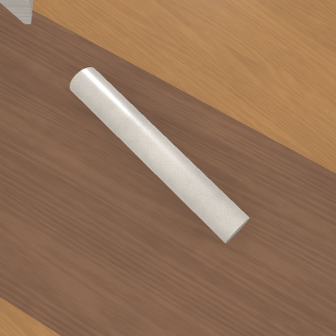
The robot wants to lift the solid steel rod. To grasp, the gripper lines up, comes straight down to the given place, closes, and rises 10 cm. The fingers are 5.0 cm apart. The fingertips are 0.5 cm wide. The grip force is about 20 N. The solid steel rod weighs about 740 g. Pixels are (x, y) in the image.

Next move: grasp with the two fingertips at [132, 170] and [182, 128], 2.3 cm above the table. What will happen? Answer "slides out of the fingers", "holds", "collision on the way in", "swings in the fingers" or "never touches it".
slides out of the fingers
